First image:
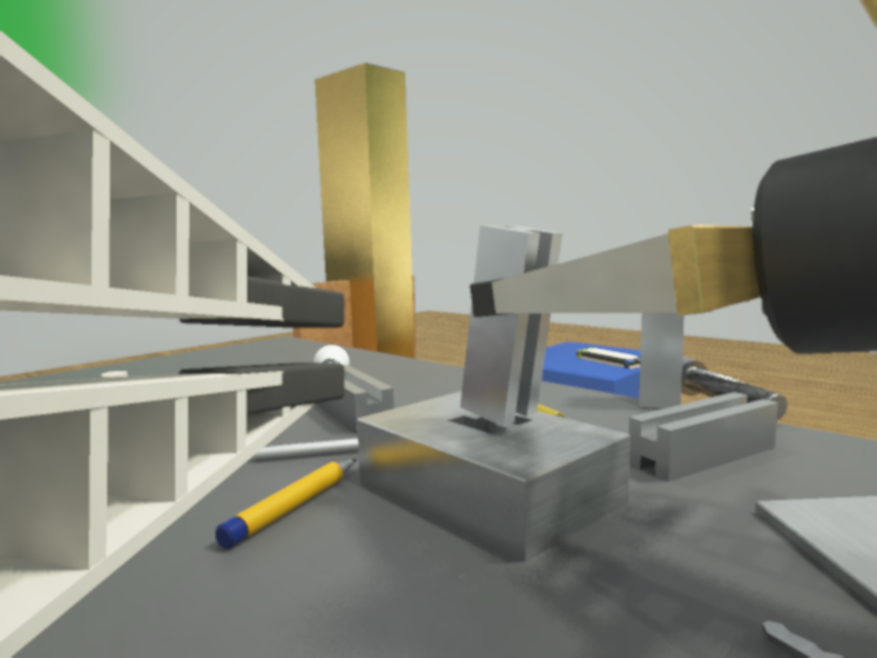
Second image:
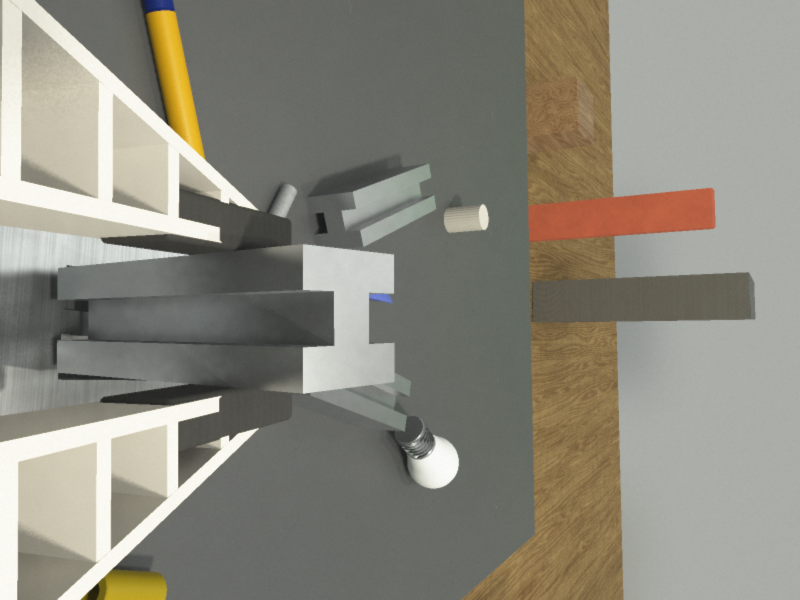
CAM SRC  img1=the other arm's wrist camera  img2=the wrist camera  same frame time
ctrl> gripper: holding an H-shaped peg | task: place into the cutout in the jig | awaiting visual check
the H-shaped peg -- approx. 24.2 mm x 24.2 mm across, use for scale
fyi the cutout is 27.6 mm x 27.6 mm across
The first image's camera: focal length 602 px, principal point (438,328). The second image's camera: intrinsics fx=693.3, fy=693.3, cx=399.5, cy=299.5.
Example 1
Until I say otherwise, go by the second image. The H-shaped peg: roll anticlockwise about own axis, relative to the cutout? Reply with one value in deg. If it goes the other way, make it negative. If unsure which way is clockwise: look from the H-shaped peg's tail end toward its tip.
5

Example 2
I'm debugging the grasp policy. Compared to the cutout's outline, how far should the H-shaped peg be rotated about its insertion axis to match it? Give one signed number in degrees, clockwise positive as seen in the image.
5°
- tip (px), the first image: (498,410)
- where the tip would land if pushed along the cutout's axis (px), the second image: (90,320)
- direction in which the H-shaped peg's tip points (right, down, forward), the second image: [-0.80, 0.02, 0.60]
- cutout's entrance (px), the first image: (489,420)
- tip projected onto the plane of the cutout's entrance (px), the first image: (498,423)
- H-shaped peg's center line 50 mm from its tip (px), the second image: (241,319)
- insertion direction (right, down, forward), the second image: [-0.88, 0.03, 0.47]
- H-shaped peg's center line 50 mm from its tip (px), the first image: (512,299)
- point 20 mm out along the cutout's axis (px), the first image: (489,376)

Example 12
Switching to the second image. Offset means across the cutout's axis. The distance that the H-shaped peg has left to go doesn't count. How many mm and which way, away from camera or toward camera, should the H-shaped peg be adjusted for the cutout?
6.0 mm away from the camera.

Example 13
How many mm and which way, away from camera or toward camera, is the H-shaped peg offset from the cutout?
6.0 mm toward the camera.

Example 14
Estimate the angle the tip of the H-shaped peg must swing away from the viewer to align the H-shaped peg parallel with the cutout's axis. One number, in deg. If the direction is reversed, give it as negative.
-9

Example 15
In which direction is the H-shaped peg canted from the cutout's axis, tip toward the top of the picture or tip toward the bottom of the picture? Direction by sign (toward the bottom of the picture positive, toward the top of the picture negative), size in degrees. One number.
-1
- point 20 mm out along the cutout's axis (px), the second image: (166,325)
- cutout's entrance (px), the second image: (110,326)
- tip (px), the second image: (106,319)
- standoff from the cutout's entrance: 6.0 mm
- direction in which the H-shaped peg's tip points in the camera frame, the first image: [-0.09, 0.96, 0.25]
